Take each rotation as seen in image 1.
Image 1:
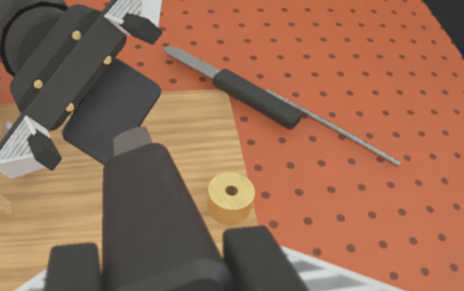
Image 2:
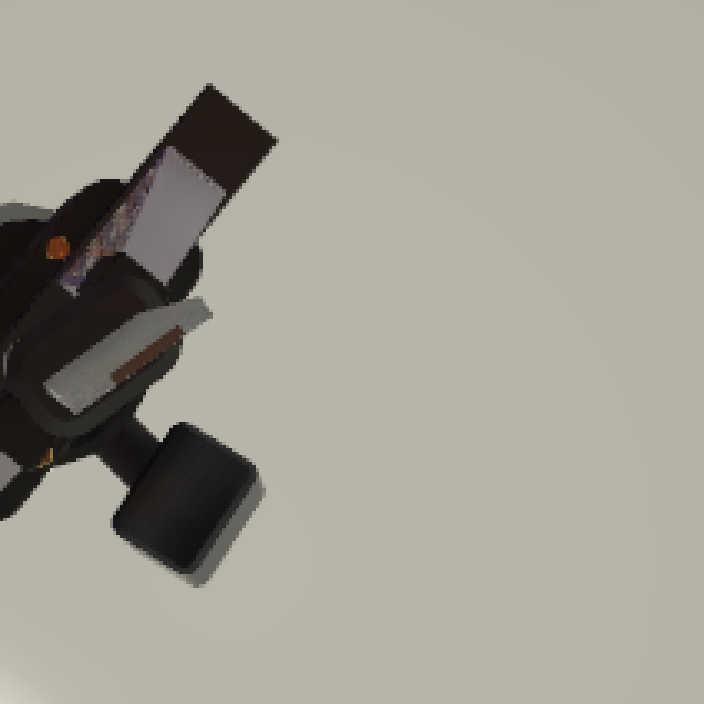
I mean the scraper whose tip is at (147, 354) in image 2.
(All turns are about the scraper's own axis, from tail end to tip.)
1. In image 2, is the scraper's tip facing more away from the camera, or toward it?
toward
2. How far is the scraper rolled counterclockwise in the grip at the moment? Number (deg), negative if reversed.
16
